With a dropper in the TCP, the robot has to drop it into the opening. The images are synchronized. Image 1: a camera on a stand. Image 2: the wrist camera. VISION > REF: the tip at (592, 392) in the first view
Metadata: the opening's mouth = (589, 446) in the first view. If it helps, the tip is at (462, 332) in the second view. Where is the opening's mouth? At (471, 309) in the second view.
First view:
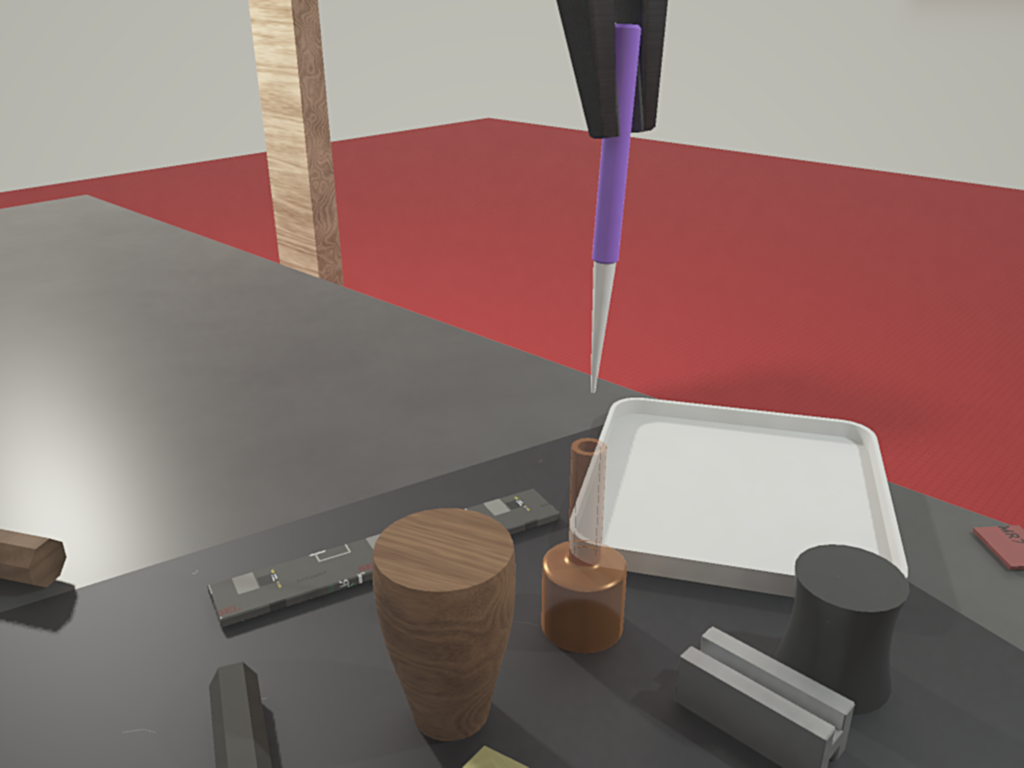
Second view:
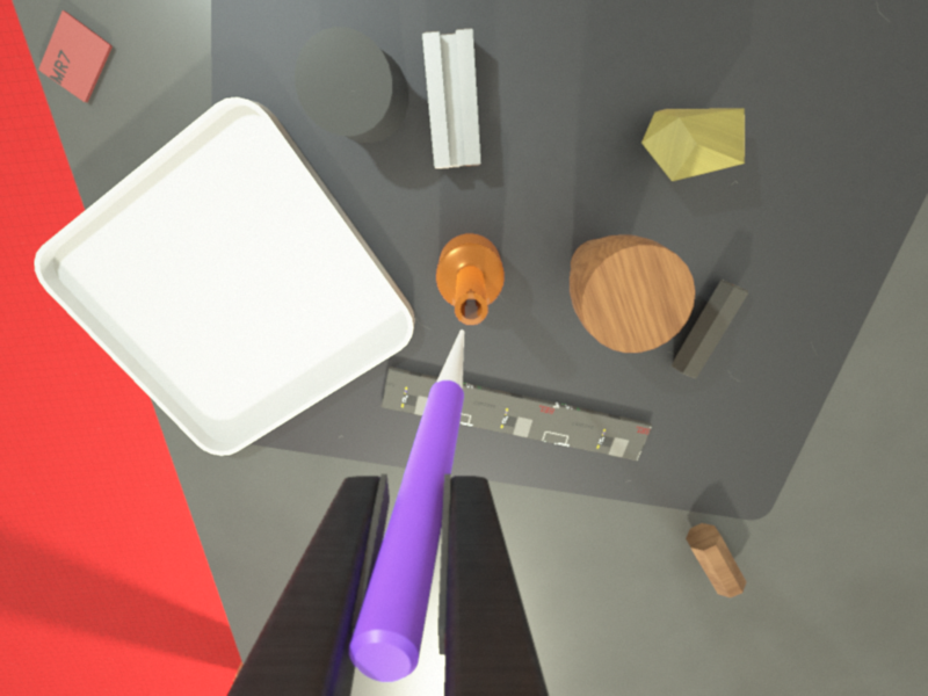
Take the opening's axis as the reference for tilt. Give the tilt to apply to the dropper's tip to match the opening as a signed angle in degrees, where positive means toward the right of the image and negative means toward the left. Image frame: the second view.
-4°
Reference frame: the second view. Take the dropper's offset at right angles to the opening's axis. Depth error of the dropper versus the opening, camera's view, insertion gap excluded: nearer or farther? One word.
farther
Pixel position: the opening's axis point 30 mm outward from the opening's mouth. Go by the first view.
(591, 376)
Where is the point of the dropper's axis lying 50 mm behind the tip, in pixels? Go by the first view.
(604, 264)
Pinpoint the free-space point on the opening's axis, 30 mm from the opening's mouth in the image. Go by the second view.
(472, 333)
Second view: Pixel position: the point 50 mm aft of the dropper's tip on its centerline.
(447, 391)
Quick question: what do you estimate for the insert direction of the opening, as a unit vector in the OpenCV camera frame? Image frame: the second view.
[0.00, -0.36, 0.93]
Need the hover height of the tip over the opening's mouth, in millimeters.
21.5 mm
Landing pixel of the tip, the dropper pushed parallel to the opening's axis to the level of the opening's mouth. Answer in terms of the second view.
(462, 314)
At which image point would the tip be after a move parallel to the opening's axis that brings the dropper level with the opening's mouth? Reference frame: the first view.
(590, 441)
